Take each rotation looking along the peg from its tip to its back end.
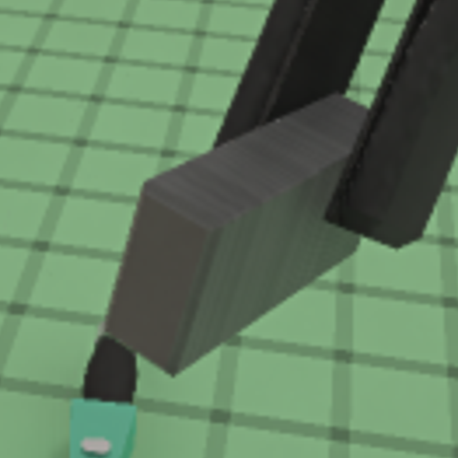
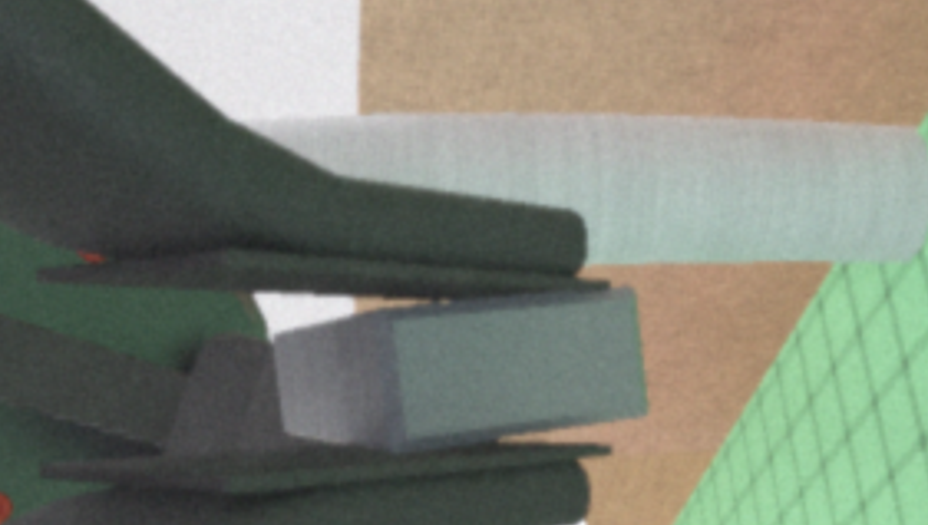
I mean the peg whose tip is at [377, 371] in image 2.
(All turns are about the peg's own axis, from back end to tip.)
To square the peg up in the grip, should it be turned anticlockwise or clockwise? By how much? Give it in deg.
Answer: Anticlockwise, 6°
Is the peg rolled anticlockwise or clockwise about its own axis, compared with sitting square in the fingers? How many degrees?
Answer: Clockwise, 6°
